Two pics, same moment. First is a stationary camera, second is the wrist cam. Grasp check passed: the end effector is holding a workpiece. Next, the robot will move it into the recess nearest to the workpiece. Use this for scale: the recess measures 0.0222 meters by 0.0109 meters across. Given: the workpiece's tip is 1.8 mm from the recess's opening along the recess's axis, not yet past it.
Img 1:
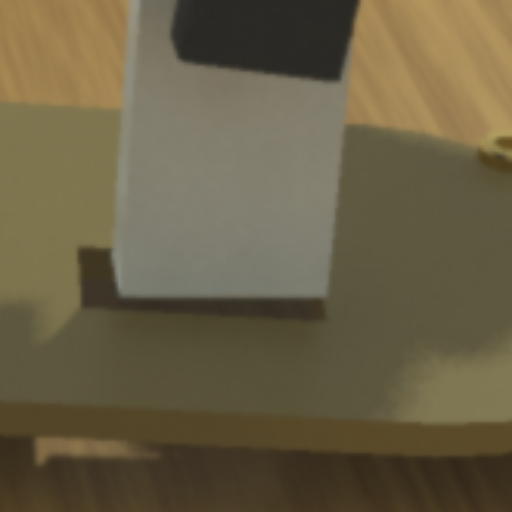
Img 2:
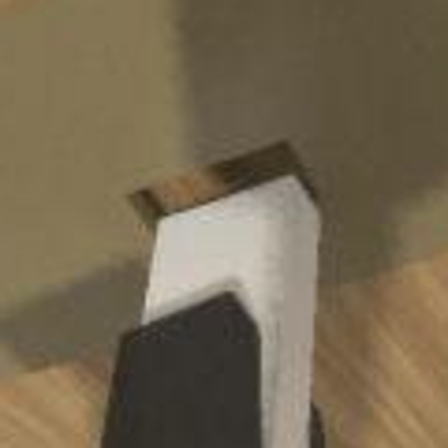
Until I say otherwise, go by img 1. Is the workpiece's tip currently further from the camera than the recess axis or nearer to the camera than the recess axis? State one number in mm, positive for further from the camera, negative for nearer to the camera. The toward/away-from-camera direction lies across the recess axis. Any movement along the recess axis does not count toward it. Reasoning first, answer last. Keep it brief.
Img 1: leading end at [218, 279], recess at [200, 283]
Img 2: leading end at [239, 216], recess at [222, 197]
Let g be the gap along the axis, d the offset away from img 1's camera, and s the offset to the right in img 1
s ≈ 1.5 mm
In img 1 it looks 0.6 mm out along the axis: 0.86 g + 0.51 d = 0.6
In img 2 it looks 2.2 mm out along the axis: 0.7 g - 0.67 d - 0.25 s = 2.2
Solving: g = 1.8 mm, d = -1.9 mm
Answer: -1.9
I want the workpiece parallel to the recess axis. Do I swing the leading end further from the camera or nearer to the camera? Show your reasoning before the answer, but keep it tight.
If it were straight, the workpiece would be seen about 60° from end-on
It's seen about 62° from end-on
Its back end leans 62 - 60 = 2° further from the camera, so its leading end points nearer to the camera
Answer: further
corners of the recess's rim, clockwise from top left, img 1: [77, 246], [315, 260], [327, 321], [81, 308]
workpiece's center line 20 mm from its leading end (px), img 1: [235, 78]
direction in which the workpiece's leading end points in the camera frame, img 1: [-0.07, 0.90, 0.44]
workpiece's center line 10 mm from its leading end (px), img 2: [232, 274]
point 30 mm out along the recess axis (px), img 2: [212, 392]
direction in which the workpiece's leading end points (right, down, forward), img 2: [0.09, -0.78, 0.62]
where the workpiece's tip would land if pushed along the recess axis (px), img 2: [239, 205]
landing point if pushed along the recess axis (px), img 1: [216, 296]
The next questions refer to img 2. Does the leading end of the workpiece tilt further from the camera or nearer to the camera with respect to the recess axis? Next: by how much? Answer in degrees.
further, 1°
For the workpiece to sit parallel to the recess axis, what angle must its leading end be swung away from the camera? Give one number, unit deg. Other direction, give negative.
-1
